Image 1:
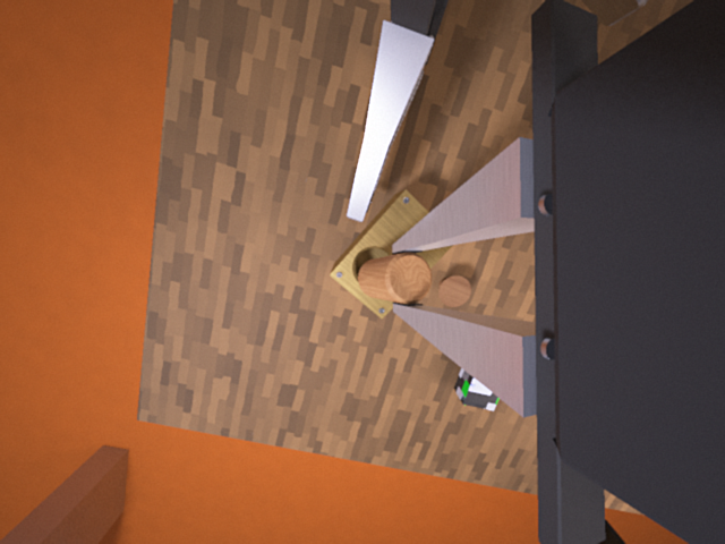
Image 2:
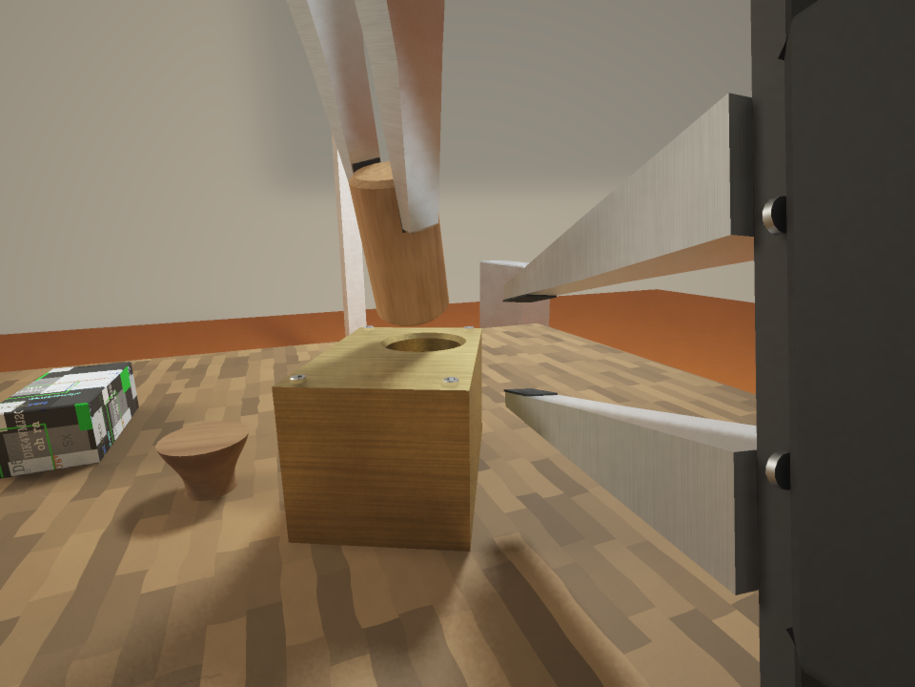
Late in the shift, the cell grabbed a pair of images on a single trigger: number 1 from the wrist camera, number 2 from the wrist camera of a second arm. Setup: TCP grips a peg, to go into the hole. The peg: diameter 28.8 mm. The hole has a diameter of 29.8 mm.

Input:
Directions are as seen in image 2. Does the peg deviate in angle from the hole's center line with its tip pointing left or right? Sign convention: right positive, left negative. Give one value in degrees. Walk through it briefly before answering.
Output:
Tip at (413, 309)
50 mm back along its center line: (392, 182)
If it were straight, that would be at (409, 177)
The difference has a component of 16.0 px left
At about 2.82 px/mm, that's 16.0 / 2.82 = 5.7 mm
Its back end leans asin(5.7 / 50) = 7° that way, so its tip points right
So: 7
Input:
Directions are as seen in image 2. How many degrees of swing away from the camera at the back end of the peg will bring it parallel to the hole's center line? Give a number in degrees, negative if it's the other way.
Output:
21
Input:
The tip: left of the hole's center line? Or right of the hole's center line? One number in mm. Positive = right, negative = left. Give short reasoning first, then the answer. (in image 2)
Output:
Tip at (413, 309), hole at (423, 341)
Gap along the axis ≈ 12.2 mm
Pushed straight in, it lands at (414, 339)
Its miss has a component of 8.7 px left
Scale that way ≈ 2.5 px/mm
Offset = 8.7 / 2.5 = 3.5 mm
So: -3.5
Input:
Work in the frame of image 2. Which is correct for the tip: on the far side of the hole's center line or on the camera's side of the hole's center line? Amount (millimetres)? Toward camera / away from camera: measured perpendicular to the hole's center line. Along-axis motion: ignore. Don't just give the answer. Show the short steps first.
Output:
Image 2: tip at (413, 309), hole at (423, 341)
Image 1: tip at (375, 278), hole at (374, 267)
Let g be the gap along the axis, d the offset away from image 2's camera, and s the offset to the right in image 2
s ≈ -3.5 mm
In image 2 it looks 12.8 mm out along the axis: 0.97 g + 0.22 d = 12.8
In image 1 it looks -1.0 mm across the axis (right is positive): -0.76 d - 0.66 s = -1.0
Solving: g = 12.2 mm, d = 4.4 mm
So: Far side, 4.4 mm
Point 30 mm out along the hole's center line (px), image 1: (376, 277)
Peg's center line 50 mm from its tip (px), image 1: (407, 278)
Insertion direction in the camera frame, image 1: [-0.04, -0.25, 0.97]
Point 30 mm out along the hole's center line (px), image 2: (421, 264)
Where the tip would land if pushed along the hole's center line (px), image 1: (374, 274)
